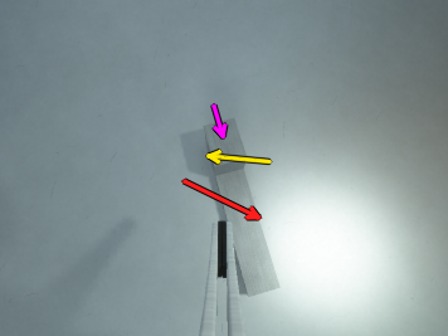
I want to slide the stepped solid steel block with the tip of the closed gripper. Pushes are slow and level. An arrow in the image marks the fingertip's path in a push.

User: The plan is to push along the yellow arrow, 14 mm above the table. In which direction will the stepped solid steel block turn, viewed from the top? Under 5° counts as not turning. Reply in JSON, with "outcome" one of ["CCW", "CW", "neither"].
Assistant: {"outcome": "CCW"}

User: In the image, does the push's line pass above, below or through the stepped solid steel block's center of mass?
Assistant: Above it

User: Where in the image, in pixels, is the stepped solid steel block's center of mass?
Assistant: (233, 184)

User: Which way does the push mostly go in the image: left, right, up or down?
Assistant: left

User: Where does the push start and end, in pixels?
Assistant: From (269, 161) to (209, 156)
